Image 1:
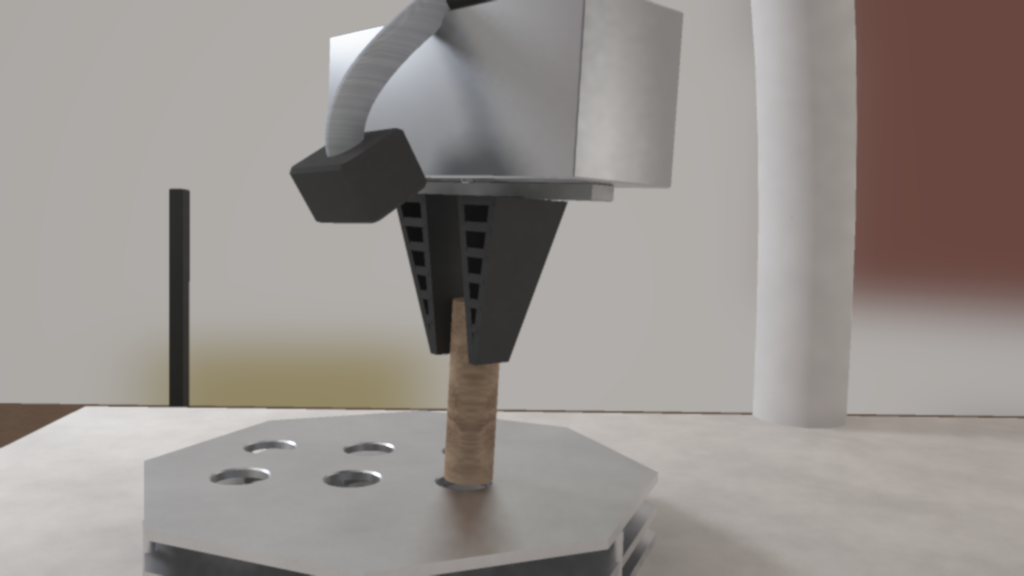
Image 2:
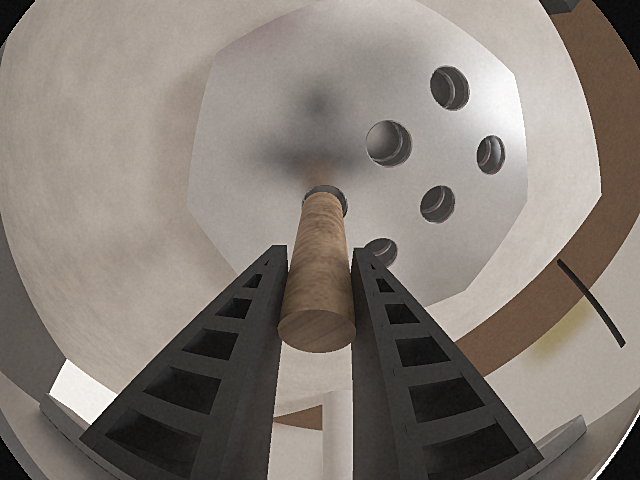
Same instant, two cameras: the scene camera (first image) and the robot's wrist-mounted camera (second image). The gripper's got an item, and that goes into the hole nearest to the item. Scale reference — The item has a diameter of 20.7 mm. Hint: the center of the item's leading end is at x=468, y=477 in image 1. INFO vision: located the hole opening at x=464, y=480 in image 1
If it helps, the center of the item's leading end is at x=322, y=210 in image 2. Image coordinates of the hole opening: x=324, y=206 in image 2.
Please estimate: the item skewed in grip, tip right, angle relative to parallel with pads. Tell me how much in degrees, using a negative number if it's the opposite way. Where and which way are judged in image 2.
0
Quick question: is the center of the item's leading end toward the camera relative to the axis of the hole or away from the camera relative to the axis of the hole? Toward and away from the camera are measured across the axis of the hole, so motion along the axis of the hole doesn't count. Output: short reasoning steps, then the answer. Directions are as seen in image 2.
Image 2: tip at x=322, y=210, hole at x=324, y=206
Image 1: tip at x=468, y=477, hole at x=464, y=480
Let g be the gap along the axis, d the offset away from image 2's camera, and s the offset to the right in image 2
s ≈ -1.4 mm
In image 2 it looks 1.7 mm out along the axis: 0.41 g + 0.91 d + 0.01 s = 1.7
In image 1 it looks 1.6 mm out along the axis: 0.96 g + 0.21 d + 0.21 s = 1.6
Solving: g = 1.7 mm, d = 1.1 mm
Answer: Away
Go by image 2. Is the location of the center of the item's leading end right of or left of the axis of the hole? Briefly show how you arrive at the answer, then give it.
Tip at x=322, y=210, hole at x=324, y=206
Gap along the axis ≈ 1.7 mm
Pushed straight in, it lands at x=322, y=208
Its miss has a component of 2.6 px left
Scale that way ≈ 1.89 px/mm
Offset = 2.6 / 1.89 = 1.4 mm
Answer: Left
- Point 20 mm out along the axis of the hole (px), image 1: x=465, y=434
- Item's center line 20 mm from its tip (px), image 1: x=470, y=430
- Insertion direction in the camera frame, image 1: [-0.03, 1.00, 0.07]
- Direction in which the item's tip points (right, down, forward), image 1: [-0.06, 0.99, 0.09]
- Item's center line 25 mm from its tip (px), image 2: x=321, y=235
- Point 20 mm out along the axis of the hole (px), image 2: x=325, y=224
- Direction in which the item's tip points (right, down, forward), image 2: [0.05, -0.55, 0.84]
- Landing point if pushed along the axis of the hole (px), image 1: x=468, y=481
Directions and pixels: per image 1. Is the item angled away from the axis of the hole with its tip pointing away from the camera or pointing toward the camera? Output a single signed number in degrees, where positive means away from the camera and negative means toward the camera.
1
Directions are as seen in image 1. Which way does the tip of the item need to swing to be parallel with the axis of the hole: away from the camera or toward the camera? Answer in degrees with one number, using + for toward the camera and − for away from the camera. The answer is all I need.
1
